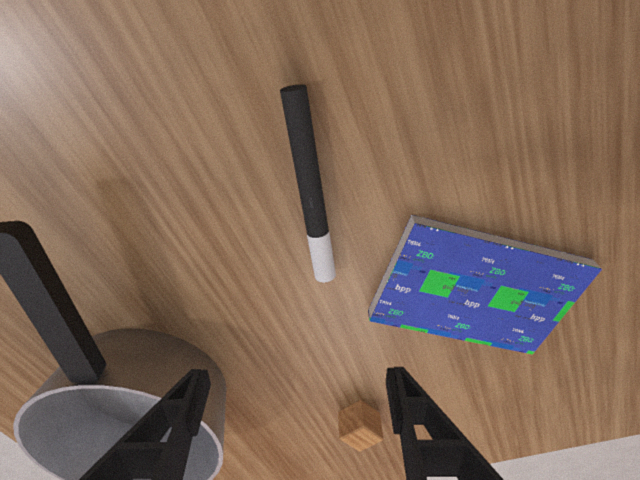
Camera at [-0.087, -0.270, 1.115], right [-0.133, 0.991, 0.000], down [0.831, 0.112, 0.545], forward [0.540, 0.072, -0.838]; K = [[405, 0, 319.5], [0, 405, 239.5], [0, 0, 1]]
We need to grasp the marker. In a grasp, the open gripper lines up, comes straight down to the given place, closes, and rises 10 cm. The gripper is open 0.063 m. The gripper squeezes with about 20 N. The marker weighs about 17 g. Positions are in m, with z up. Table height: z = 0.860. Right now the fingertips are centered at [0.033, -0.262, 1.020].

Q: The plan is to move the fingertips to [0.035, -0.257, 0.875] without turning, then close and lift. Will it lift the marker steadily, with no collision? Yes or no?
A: No

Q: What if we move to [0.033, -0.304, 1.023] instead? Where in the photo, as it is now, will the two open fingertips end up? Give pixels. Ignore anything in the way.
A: [85, 373] and [268, 371]

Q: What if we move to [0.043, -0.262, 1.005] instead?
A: [218, 363] and [375, 361]
